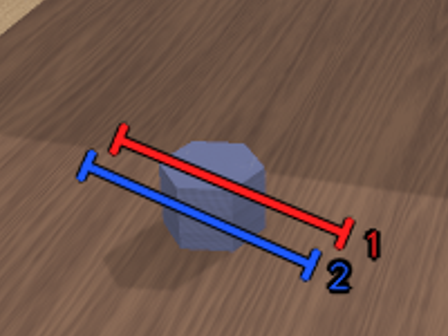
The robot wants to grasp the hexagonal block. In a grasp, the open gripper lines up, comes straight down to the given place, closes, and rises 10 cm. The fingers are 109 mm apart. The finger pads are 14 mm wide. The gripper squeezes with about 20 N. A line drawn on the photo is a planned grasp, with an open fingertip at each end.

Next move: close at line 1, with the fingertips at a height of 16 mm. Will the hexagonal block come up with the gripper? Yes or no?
Yes
